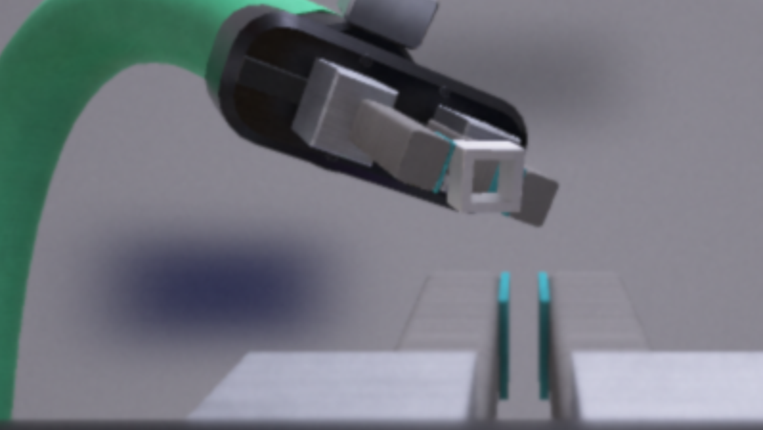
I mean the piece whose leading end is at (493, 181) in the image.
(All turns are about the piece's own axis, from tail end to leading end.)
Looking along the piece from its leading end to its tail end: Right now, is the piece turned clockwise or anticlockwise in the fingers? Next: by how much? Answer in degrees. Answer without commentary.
19 deg anticlockwise
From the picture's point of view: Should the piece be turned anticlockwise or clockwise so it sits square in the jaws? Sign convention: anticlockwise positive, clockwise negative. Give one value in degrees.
-19
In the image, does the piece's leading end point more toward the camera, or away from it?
Toward
